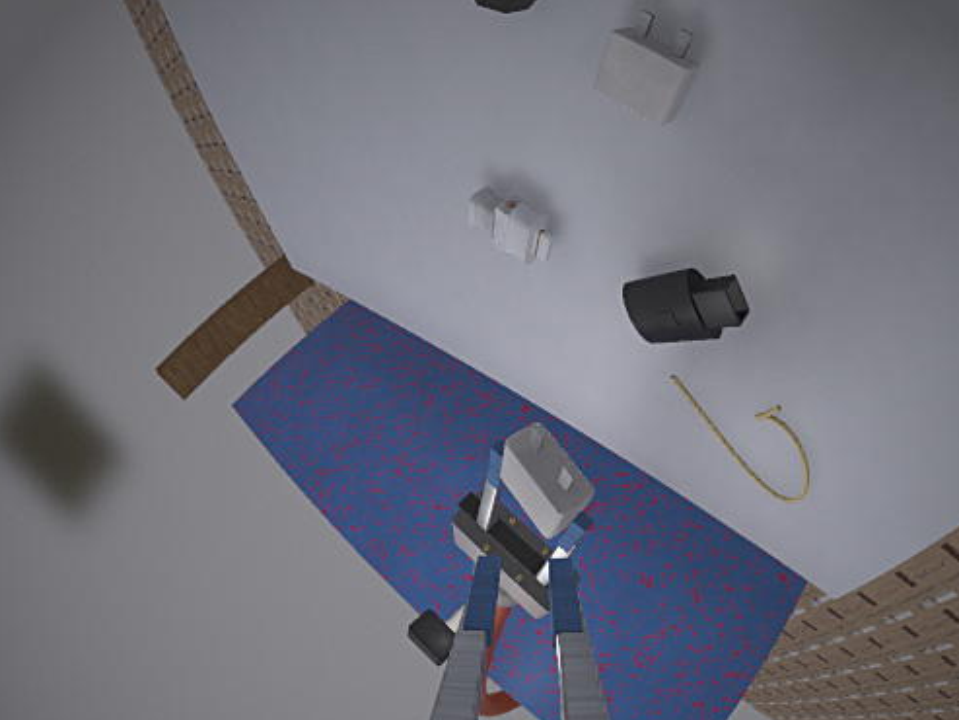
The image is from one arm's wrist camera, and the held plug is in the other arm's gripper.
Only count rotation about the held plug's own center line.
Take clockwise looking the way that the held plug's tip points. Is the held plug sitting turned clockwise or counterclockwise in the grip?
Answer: counterclockwise
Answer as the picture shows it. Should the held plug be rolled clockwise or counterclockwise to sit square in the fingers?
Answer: counterclockwise
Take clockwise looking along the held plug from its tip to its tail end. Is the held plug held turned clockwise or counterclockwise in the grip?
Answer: clockwise
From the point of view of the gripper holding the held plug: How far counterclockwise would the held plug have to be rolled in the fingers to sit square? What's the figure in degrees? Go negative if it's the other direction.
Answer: -12
